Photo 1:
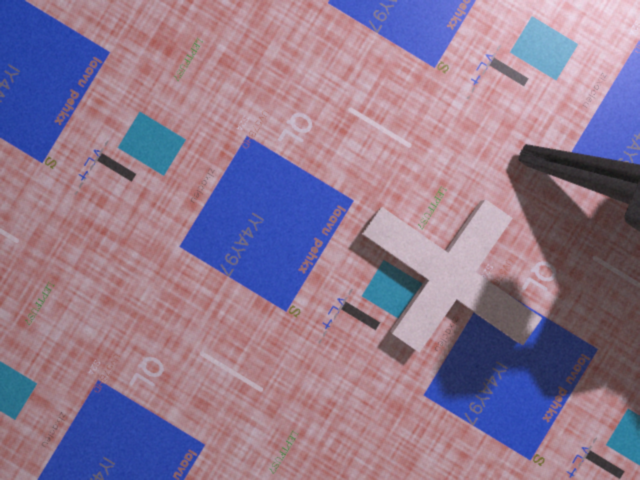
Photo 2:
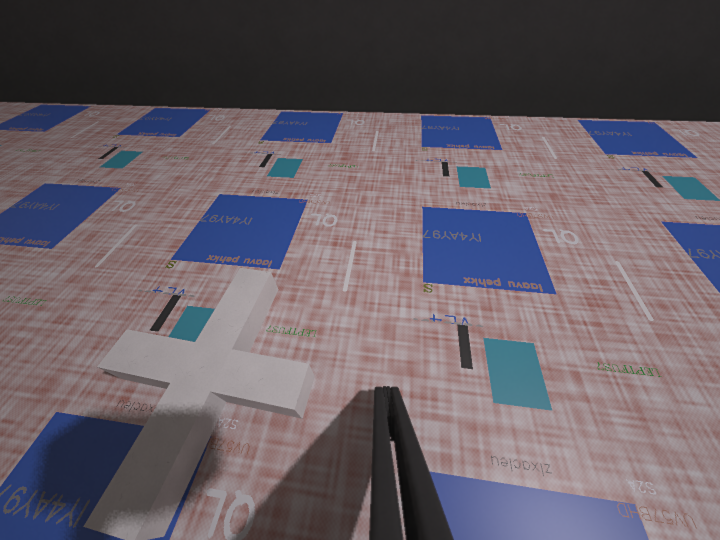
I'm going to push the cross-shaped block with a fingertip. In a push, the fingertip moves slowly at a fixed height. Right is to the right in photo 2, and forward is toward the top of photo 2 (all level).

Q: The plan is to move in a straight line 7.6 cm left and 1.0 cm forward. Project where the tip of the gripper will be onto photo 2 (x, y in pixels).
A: (251, 378)

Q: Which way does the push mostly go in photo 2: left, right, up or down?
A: left

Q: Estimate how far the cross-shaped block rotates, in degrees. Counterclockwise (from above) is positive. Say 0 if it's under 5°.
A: 0
